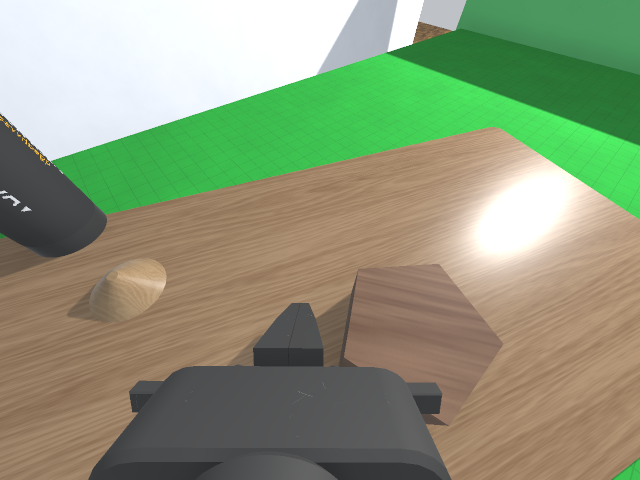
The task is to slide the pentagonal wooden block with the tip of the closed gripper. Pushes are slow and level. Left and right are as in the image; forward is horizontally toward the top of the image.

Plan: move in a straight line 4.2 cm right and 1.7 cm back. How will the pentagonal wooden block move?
It slides, and turns counterclockwise by about 25° (seen from above).

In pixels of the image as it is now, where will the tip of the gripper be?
[368, 338]

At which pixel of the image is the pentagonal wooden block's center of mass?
[406, 332]

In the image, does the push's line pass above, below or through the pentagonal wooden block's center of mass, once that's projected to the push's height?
Below it

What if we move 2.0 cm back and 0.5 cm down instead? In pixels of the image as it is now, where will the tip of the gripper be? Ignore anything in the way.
[299, 345]

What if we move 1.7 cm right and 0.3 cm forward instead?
[326, 306]
